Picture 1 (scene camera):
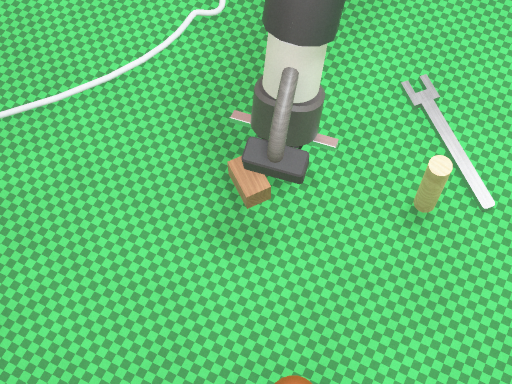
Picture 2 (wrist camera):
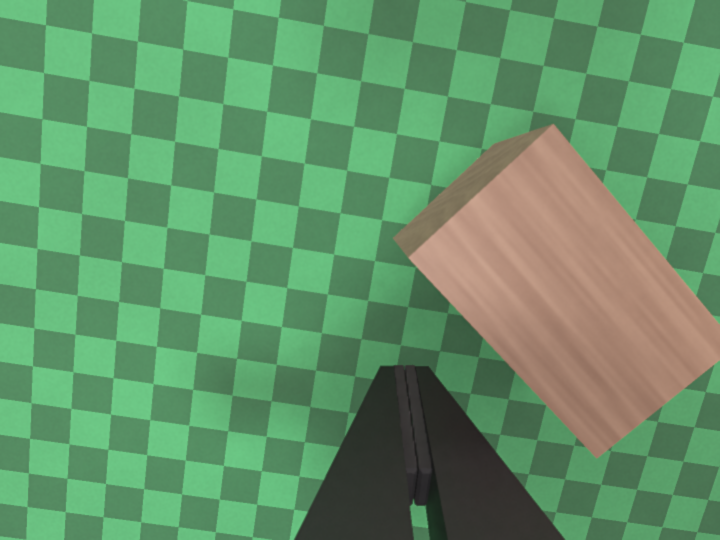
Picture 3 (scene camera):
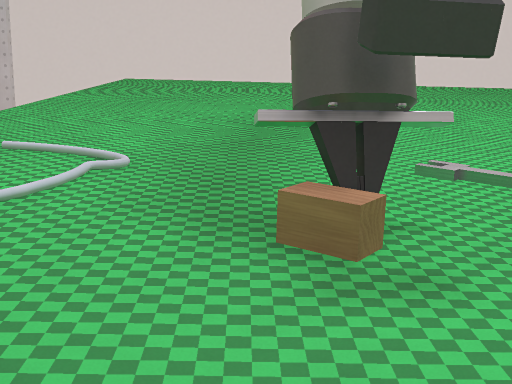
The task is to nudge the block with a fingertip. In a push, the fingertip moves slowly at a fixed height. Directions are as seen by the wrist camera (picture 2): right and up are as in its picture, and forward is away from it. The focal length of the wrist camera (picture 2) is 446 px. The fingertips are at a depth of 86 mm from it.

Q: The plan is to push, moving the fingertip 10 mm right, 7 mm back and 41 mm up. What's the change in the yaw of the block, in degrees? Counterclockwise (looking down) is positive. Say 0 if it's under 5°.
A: -38
